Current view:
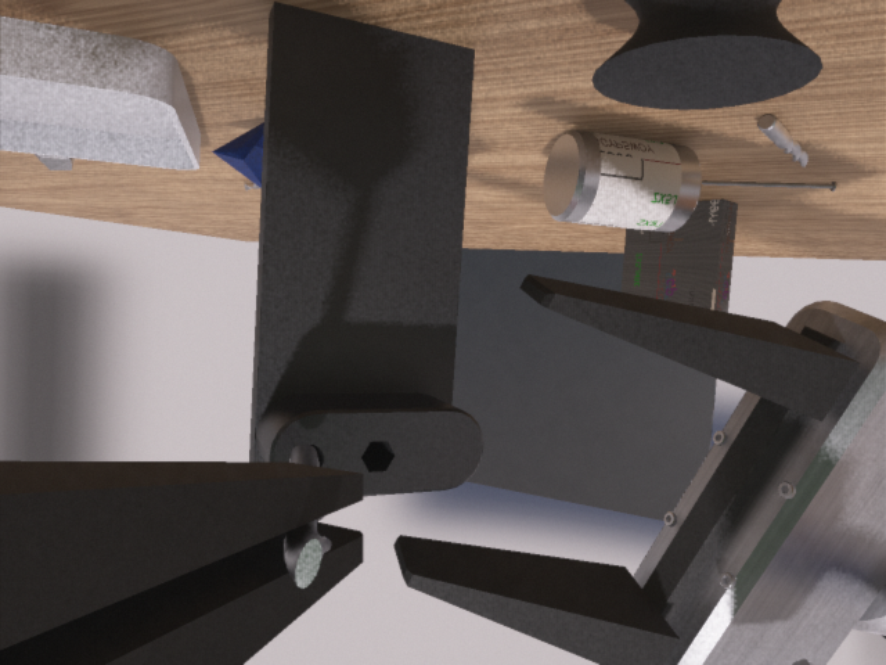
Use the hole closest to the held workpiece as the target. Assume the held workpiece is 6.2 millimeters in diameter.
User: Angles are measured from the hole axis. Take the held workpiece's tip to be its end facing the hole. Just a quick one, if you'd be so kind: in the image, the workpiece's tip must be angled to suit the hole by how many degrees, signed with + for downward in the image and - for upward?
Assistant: -5°

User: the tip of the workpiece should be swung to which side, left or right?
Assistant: left

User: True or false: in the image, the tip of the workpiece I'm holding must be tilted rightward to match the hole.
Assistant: False

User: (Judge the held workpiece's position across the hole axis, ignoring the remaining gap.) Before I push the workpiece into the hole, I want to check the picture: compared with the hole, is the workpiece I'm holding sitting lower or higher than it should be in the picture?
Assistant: higher

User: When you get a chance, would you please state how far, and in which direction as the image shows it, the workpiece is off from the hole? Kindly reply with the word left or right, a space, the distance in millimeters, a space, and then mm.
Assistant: left 2.6 mm

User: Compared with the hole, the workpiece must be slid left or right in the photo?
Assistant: Right

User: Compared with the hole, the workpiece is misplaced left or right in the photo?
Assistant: Left
